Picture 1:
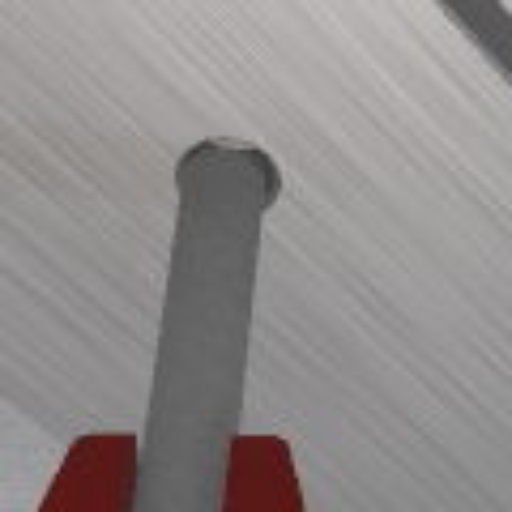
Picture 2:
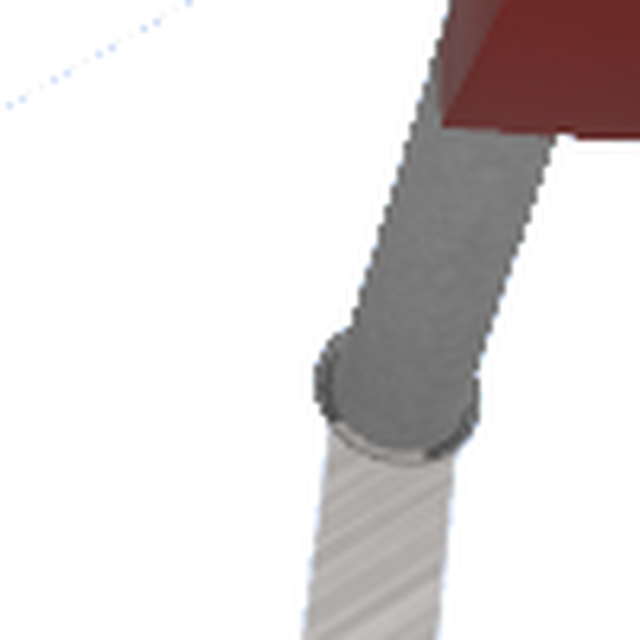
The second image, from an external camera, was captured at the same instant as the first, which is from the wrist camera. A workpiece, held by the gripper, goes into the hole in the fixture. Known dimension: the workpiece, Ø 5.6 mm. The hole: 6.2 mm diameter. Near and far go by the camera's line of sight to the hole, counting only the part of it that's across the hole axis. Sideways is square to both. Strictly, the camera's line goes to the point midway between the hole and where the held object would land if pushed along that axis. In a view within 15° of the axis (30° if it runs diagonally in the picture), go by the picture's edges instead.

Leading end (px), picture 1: x=223, y=181
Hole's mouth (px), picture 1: x=228, y=180
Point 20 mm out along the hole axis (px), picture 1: x=202, y=381
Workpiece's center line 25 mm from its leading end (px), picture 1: x=191, y=438
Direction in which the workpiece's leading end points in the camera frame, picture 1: [-0.02, -0.72, 0.70]
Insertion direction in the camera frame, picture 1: [-0.01, -0.72, 0.69]
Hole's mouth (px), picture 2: x=397, y=390
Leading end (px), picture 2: x=398, y=394
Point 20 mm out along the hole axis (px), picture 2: x=486, y=126
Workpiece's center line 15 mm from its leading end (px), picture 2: x=462, y=197
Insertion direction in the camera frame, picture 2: [-0.01, 0.64, 0.77]
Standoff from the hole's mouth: 0.2 mm
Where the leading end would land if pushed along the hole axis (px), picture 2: x=397, y=396
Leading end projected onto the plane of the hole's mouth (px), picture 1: x=224, y=180
